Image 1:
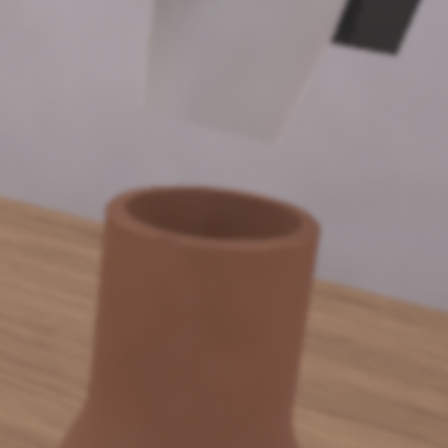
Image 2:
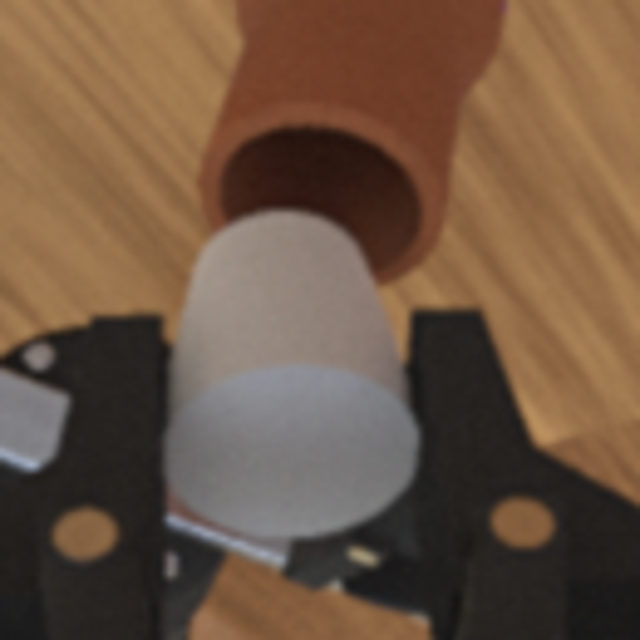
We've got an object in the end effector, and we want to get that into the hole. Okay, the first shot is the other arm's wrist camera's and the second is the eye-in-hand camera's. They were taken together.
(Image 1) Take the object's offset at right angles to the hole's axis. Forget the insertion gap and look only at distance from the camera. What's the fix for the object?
Move it away from the camera.

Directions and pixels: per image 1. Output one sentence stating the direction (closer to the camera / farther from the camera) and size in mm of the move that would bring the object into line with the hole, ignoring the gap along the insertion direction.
Move it 1.1 mm farther from the camera.

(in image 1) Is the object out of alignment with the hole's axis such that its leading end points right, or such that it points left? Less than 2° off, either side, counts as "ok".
left

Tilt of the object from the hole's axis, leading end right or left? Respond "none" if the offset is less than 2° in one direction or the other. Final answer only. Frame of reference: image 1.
left

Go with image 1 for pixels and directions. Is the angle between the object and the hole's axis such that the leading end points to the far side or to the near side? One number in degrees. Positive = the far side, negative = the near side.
-10
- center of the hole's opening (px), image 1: (212, 213)
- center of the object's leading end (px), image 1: (208, 124)
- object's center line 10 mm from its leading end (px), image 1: (233, 41)
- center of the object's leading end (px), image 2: (280, 279)
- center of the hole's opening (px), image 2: (319, 205)
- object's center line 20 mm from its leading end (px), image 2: (289, 427)
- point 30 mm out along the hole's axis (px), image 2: (262, 428)
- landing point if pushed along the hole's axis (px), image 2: (300, 205)
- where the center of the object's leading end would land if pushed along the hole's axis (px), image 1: (197, 214)

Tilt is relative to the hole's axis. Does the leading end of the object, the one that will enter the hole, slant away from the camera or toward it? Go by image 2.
away

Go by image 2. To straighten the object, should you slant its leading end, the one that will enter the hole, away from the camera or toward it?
toward
